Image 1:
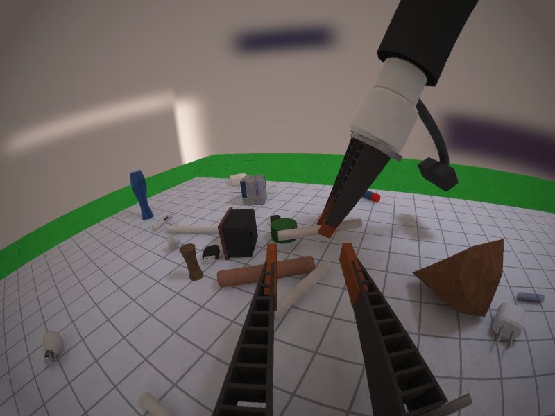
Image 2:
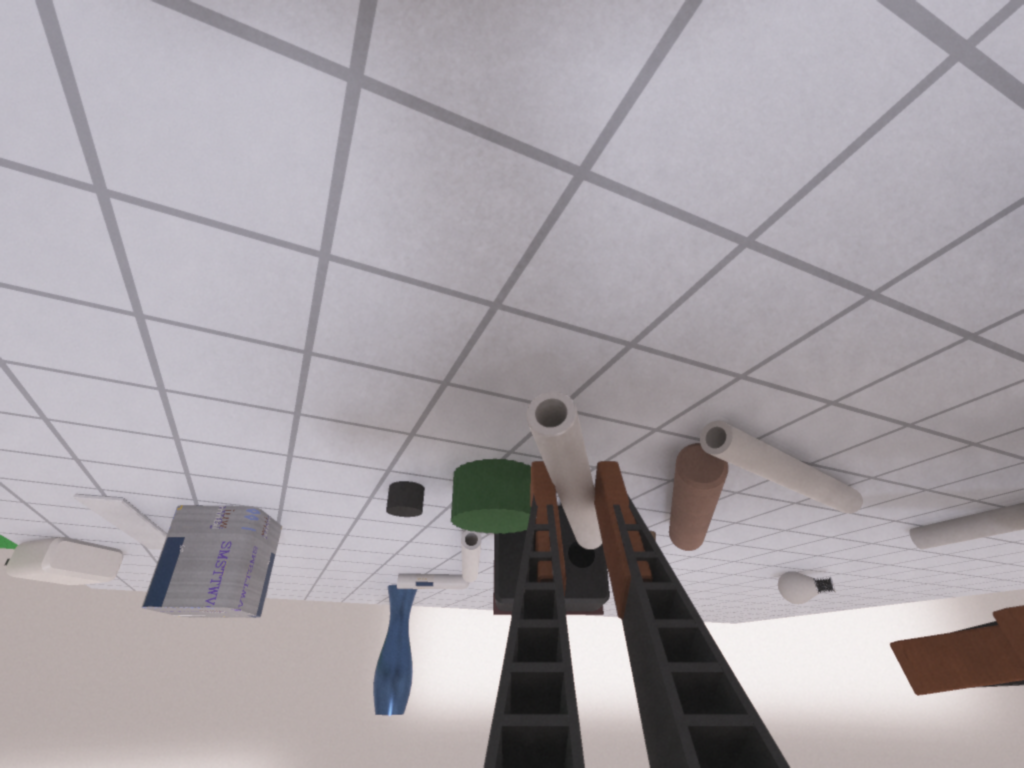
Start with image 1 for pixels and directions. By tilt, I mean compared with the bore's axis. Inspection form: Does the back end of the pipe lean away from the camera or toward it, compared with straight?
The back end leans 11° away from the camera.
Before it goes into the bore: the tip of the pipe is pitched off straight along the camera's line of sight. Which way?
Toward the lens
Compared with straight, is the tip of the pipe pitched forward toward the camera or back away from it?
The tip is pitched forward toward the camera.
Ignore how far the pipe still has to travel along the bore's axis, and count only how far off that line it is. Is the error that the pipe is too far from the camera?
Yes
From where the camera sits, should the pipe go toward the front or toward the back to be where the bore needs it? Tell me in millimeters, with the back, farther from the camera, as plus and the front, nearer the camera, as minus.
-1 mm
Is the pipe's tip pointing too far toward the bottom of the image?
Yes
